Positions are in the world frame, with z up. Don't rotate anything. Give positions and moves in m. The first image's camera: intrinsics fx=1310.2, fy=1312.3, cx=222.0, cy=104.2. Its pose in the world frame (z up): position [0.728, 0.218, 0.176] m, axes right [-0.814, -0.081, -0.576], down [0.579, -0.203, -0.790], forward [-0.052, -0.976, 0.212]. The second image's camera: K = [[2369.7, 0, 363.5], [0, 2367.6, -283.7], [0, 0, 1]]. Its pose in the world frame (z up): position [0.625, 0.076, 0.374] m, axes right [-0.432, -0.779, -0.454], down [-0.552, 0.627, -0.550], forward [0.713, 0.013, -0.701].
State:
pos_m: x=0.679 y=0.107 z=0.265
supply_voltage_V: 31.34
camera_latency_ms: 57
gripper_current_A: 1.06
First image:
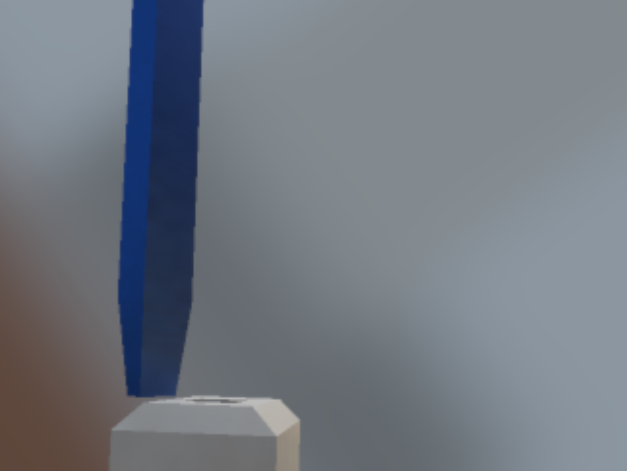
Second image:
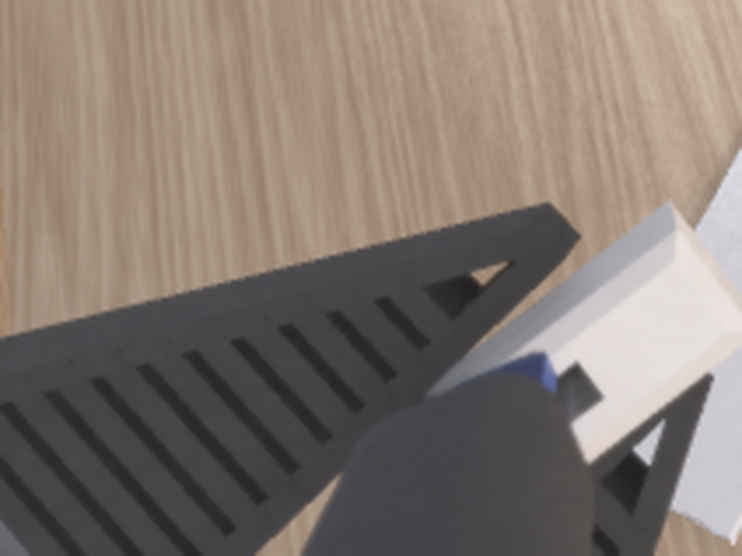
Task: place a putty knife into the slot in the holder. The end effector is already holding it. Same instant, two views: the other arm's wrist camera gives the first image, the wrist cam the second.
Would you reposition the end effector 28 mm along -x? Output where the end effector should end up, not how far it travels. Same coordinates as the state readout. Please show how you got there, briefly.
Now at x=0.679 y=0.107 z=0.265
Move by x=-0.028 y=0.000 z=0.000
x: 0.679 - 0.028 = 0.651
y: 0.107 + 0.000 = 0.107
z: 0.265 + 0.000 = 0.265
Answer: x=0.651 y=0.107 z=0.265
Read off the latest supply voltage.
31.34 V
